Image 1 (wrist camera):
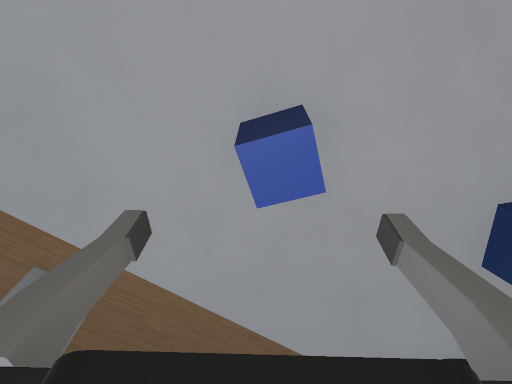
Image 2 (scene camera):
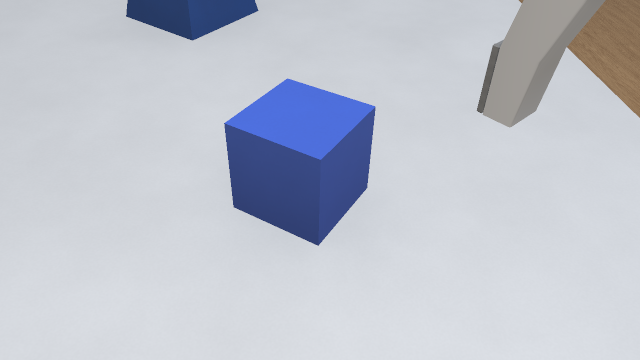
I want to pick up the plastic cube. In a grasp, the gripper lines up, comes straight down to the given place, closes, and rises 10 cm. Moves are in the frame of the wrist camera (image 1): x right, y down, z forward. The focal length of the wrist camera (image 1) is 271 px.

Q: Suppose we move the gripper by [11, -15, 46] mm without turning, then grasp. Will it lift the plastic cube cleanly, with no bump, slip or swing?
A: No.

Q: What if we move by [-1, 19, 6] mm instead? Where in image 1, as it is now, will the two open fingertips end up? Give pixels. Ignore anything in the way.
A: [151, 262] and [369, 266]

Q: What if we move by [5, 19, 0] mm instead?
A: [162, 266] and [391, 270]

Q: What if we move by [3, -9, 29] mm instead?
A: [175, 199] and [358, 201]

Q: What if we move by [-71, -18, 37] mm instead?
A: [48, 182] and [219, 183]

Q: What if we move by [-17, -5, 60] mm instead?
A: [159, 204] and [309, 206]

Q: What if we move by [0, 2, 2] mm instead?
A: [151, 224] and [376, 228]
